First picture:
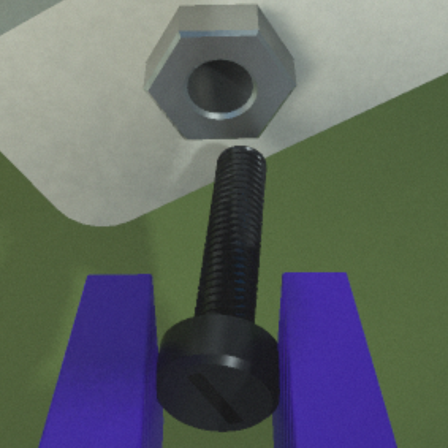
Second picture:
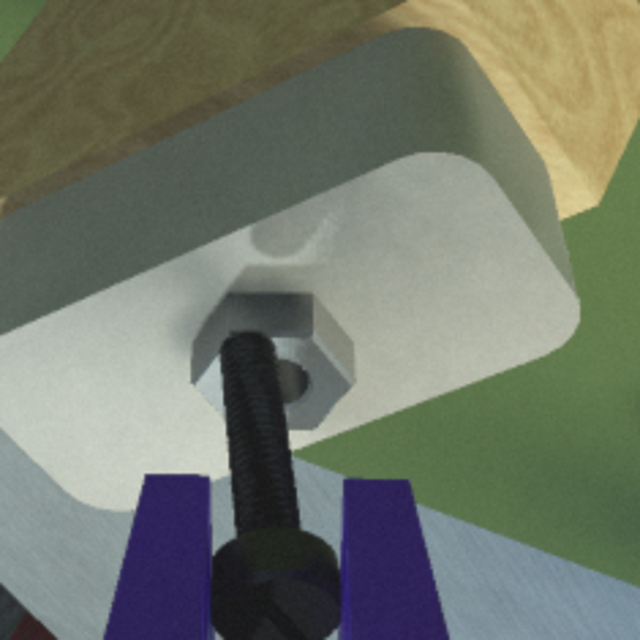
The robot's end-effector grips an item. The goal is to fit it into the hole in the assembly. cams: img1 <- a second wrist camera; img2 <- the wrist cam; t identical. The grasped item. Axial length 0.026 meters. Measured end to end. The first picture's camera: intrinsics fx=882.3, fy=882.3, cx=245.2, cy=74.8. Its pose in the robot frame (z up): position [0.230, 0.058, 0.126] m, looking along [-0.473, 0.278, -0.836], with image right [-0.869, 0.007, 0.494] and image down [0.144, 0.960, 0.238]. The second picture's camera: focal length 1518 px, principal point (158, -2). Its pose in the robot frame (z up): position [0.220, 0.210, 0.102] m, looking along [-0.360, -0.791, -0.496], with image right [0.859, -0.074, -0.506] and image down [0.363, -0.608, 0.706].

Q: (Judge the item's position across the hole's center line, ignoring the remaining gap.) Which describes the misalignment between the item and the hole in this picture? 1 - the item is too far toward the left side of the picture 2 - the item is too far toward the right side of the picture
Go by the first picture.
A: 2

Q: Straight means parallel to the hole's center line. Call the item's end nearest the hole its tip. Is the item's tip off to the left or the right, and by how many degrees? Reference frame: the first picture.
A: The right, 6°

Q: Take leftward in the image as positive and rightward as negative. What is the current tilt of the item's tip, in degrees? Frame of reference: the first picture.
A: -6°

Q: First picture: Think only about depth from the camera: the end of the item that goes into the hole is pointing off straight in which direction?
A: Toward the camera

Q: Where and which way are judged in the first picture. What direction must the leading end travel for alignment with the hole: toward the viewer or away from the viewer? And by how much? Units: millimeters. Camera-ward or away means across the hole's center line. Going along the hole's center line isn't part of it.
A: toward, 7.1 mm

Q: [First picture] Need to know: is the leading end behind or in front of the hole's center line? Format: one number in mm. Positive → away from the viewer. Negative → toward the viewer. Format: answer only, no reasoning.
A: 7.1
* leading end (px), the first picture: (242, 163)
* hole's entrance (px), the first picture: (220, 89)
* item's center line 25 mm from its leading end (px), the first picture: (216, 388)
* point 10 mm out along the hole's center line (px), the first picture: (220, 157)
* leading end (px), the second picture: (247, 349)
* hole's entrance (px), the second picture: (272, 385)
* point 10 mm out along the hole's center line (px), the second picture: (272, 478)
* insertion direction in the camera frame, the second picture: [0.06, -0.56, 0.83]
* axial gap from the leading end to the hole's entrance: 2.4 mm
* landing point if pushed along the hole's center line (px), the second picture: (247, 328)
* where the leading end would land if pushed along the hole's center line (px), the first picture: (241, 147)

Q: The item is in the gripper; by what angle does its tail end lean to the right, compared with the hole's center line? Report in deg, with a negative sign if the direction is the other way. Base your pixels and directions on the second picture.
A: 6
